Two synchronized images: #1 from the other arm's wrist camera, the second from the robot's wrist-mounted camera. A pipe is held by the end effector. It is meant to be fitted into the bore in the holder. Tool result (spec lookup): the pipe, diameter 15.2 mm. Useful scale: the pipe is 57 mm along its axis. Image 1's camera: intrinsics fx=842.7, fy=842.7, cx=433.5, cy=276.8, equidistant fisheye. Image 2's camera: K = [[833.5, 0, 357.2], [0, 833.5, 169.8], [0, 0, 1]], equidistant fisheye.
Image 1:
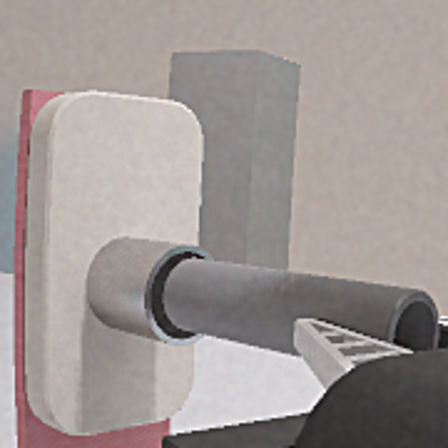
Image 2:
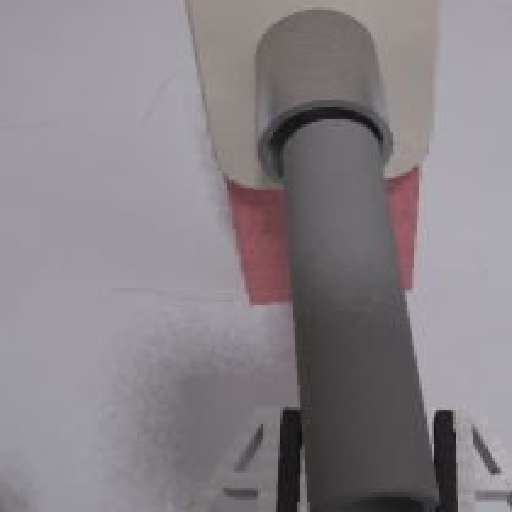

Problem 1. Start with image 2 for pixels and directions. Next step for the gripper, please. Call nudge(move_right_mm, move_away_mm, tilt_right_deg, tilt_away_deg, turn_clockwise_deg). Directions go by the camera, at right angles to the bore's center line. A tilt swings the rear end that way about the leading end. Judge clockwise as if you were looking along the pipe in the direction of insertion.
nudge(-0.7, 0.4, 0, 0, 0)
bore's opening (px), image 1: (185, 295)
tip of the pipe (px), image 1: (192, 294)
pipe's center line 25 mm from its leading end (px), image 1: (275, 310)
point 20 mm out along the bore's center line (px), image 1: (249, 308)
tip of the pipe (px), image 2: (330, 154)
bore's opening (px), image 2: (325, 150)
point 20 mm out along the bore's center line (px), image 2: (337, 252)
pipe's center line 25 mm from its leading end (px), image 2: (346, 287)
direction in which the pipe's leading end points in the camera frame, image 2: [-0.11, -0.73, 0.68]
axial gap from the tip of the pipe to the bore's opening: 1 mm
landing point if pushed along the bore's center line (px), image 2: (330, 148)
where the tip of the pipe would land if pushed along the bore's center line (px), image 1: (188, 293)
